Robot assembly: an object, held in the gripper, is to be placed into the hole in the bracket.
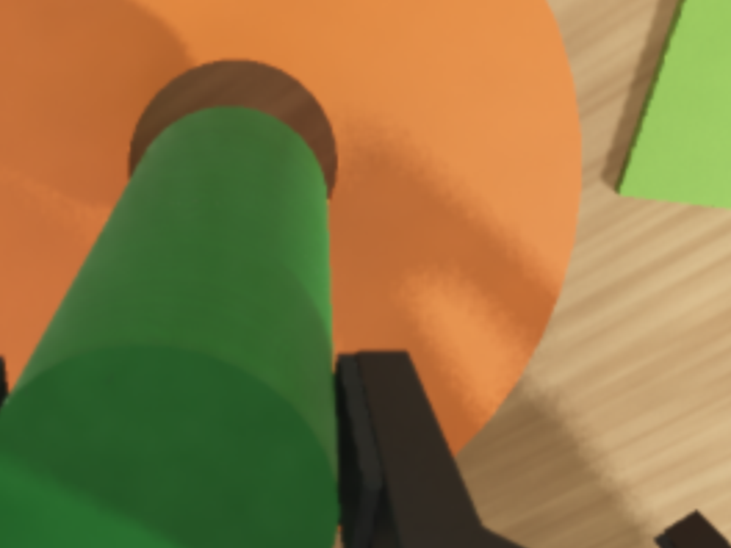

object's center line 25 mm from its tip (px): [214, 262]

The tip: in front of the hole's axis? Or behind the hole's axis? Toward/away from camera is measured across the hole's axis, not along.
behind

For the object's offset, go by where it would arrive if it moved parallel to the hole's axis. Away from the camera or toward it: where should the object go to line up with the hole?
Toward it

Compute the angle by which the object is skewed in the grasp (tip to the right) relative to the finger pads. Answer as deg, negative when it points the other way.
+6.9

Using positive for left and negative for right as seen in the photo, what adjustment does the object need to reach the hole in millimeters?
-1.0 mm
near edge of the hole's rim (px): [227, 59]

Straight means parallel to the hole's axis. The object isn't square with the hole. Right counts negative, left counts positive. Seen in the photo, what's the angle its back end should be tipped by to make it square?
-4.7°

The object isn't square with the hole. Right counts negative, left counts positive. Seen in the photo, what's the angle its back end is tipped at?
4.7°
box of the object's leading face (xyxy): [131, 106, 327, 301]
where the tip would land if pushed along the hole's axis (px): [226, 184]
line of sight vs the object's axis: 17.1 degrees
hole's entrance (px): [232, 170]
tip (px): [227, 208]
